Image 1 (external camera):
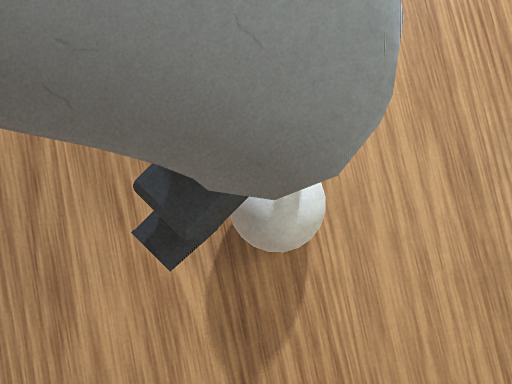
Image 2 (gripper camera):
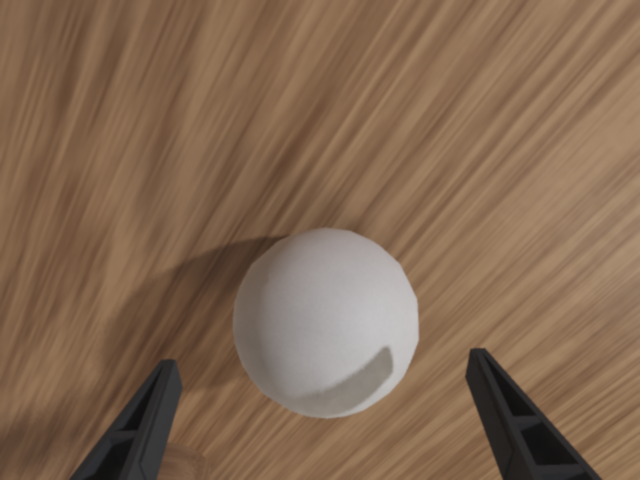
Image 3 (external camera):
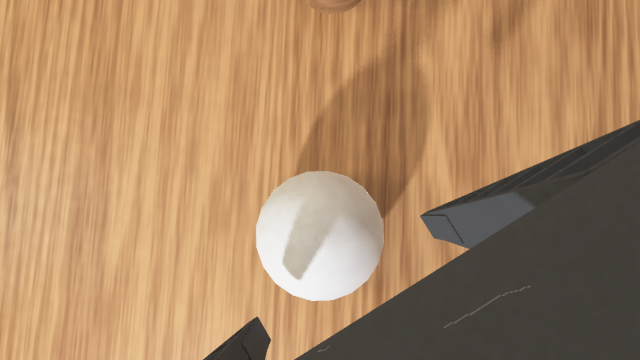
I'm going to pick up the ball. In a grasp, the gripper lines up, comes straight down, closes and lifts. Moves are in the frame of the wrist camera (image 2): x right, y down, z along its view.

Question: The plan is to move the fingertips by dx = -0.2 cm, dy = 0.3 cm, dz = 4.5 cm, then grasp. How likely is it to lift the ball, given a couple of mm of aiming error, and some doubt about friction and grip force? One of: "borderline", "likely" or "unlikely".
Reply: likely
